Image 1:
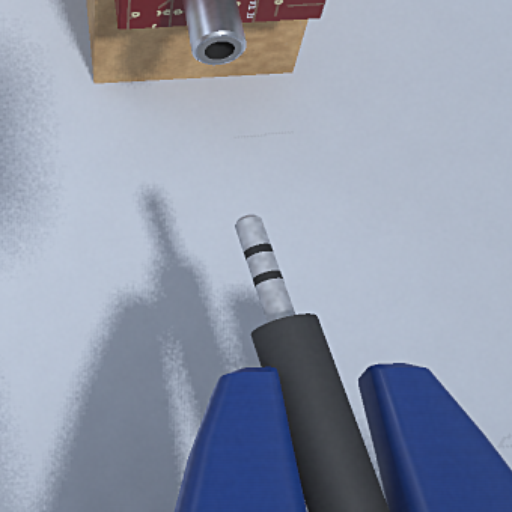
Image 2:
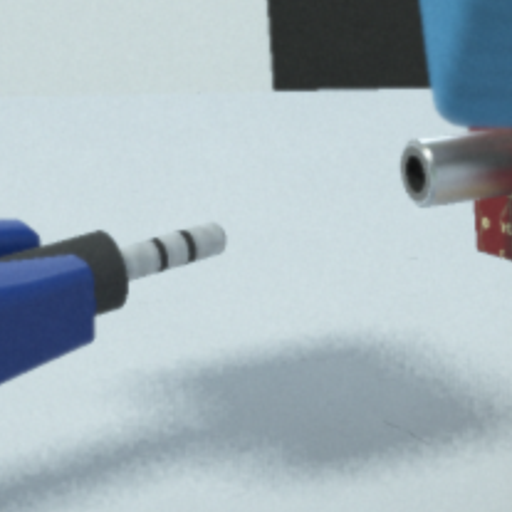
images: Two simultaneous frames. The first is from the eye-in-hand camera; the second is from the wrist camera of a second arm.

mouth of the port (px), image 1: [219, 50]
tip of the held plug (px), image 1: [246, 218]
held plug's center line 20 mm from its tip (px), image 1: [301, 377]
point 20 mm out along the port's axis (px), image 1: [244, 173]
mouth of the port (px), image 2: [415, 174]
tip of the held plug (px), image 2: [220, 236]
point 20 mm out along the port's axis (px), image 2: [255, 197]
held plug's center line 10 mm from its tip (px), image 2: [140, 259]
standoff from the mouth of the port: 24.5 mm
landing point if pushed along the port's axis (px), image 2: [418, 206]
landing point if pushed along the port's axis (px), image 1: [216, 65]

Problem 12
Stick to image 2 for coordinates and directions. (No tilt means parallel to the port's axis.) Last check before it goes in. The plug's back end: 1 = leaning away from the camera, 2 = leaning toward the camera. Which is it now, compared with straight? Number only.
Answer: 2

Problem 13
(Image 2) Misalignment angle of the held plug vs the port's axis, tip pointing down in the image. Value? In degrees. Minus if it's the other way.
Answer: -6

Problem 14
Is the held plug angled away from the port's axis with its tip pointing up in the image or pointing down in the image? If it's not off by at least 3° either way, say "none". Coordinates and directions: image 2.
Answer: up

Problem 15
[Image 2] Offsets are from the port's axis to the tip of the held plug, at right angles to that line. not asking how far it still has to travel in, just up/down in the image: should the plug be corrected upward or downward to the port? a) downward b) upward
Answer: b

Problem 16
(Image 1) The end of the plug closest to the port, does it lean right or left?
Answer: It leans left.

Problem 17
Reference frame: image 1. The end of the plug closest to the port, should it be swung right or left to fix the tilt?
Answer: It should be swung right.
